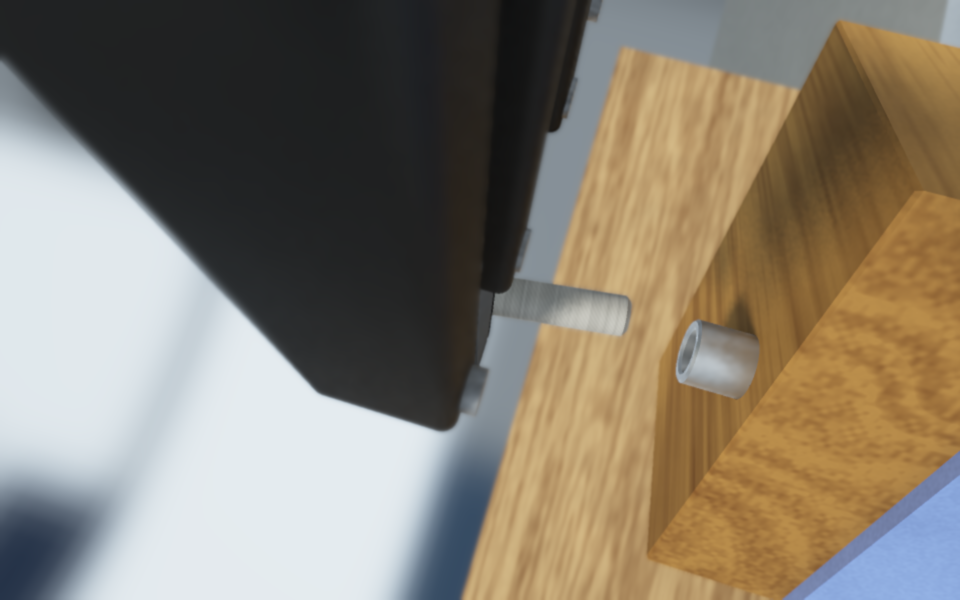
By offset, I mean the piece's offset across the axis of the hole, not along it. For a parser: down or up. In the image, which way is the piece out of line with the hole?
up
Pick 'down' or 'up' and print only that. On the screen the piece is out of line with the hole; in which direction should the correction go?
down
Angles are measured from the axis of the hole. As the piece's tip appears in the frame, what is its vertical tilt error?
Tip tilted up
